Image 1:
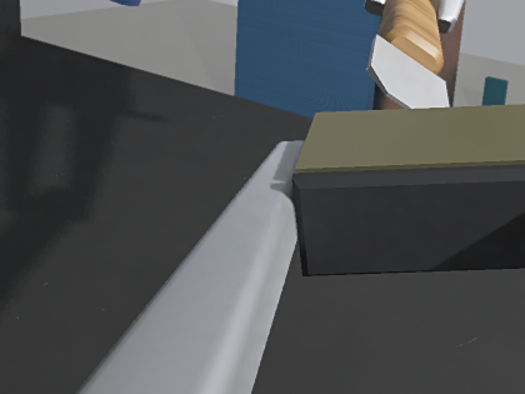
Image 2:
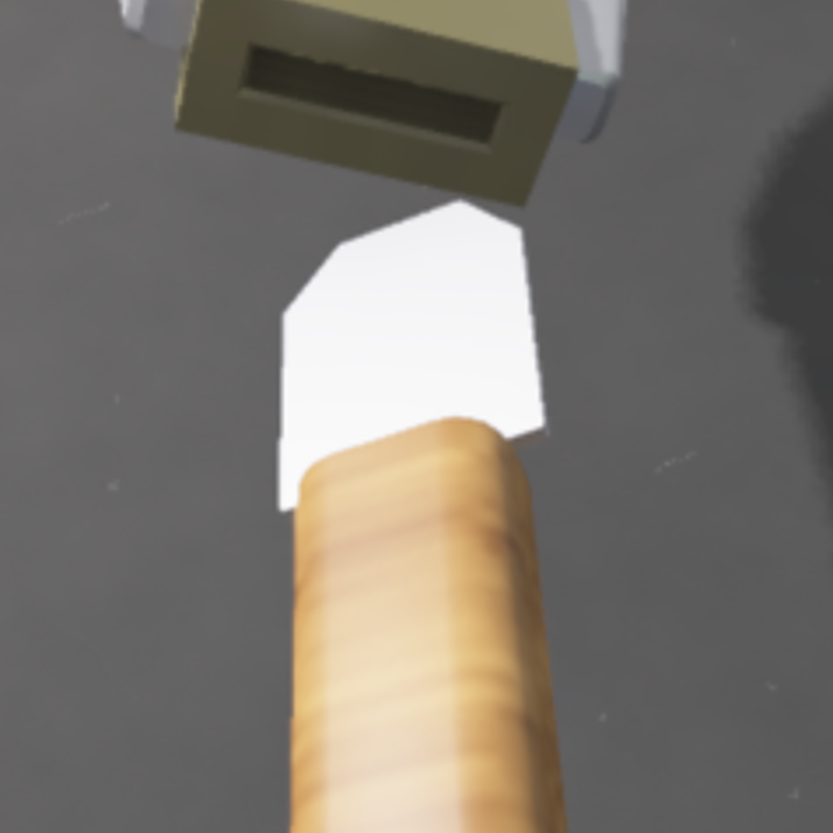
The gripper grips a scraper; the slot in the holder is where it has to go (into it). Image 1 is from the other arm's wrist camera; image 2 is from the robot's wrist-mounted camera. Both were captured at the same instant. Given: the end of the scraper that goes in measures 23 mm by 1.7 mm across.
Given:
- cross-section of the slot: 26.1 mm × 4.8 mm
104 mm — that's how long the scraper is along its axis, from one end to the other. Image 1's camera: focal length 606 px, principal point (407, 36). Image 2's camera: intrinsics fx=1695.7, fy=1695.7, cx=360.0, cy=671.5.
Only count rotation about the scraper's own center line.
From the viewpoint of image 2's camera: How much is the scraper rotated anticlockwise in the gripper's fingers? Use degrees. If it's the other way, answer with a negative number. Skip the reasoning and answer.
20
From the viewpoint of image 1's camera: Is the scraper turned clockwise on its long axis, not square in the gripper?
Yes
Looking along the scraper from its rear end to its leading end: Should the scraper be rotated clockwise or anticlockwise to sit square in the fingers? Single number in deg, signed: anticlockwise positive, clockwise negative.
-20
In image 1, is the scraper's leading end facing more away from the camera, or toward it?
Toward
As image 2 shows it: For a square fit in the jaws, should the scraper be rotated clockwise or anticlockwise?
Clockwise
